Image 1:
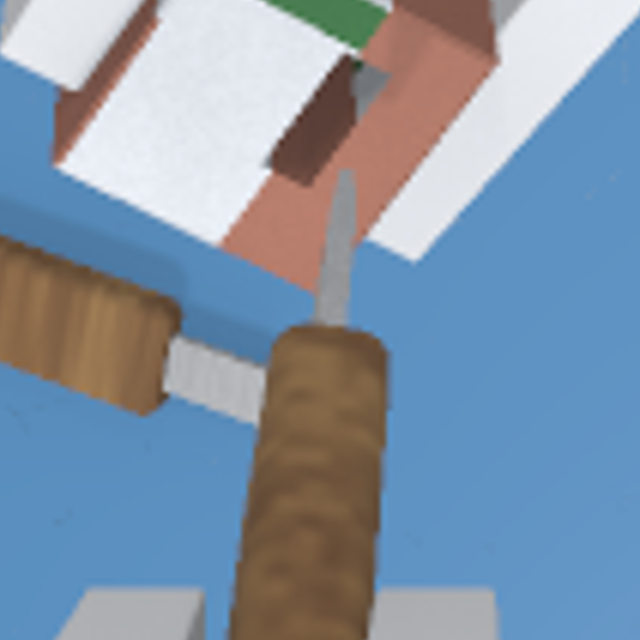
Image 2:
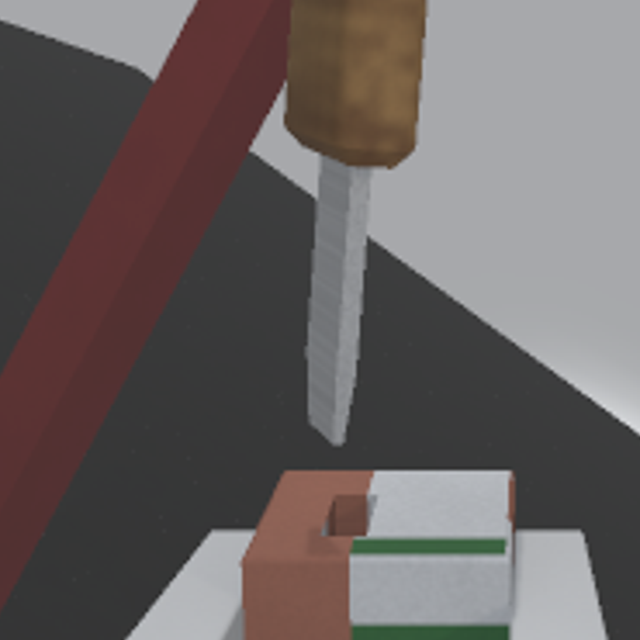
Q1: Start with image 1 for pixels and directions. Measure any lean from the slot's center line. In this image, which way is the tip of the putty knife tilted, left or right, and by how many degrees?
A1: Right, 5 degrees
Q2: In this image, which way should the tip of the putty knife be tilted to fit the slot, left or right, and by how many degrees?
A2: Left, 5 degrees
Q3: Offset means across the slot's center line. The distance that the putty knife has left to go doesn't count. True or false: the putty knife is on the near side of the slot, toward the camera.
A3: False
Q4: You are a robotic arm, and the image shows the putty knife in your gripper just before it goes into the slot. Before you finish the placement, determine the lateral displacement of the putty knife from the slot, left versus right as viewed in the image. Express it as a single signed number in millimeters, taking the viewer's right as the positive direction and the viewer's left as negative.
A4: +1 mm
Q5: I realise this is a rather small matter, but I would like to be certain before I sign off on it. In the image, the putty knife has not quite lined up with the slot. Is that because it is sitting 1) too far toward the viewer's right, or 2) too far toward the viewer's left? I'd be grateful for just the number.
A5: 1
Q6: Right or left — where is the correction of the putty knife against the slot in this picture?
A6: Left
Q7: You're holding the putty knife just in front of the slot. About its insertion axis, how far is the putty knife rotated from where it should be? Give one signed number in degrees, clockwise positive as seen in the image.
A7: -24°
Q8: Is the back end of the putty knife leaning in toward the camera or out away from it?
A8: toward
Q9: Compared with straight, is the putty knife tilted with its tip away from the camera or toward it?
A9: It's tilted with its tip away from the camera.
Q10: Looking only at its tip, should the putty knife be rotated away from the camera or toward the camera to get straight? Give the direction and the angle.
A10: Toward the camera, 2°
